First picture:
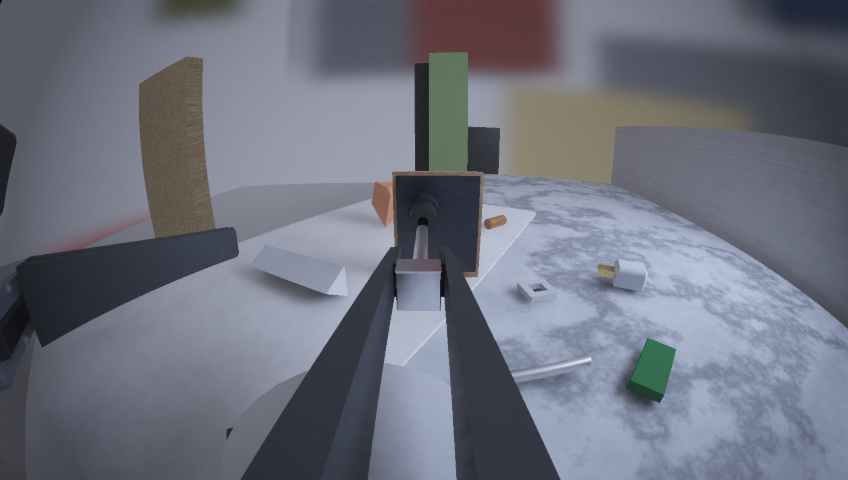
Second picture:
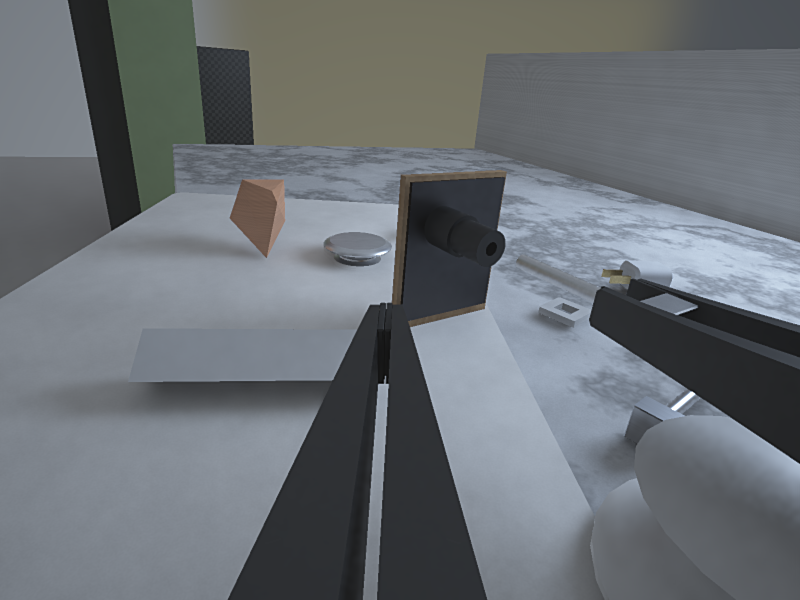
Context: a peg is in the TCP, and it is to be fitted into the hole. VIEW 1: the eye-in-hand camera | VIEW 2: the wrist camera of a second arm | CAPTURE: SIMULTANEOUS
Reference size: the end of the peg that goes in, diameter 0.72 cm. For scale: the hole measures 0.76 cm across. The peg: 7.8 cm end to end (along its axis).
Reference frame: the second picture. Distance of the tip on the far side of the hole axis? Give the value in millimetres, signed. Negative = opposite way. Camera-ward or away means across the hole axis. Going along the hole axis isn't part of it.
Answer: -0.3

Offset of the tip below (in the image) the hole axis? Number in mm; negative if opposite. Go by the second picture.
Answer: -0.7
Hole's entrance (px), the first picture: [422, 222]
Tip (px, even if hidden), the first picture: [422, 230]
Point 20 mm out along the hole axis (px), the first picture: [422, 231]
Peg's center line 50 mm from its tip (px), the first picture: [420, 262]
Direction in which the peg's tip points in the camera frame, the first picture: [0.00, -0.35, 0.94]
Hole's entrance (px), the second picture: [491, 249]
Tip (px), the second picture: [520, 260]
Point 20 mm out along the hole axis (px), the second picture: [519, 262]
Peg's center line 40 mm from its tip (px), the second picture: [589, 292]
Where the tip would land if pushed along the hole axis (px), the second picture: [491, 247]
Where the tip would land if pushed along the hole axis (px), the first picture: [422, 221]

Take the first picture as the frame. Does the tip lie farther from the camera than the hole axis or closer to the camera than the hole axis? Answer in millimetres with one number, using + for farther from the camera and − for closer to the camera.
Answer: -0.7

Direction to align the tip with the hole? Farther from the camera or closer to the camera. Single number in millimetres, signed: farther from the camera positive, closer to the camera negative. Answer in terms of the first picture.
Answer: +0.7
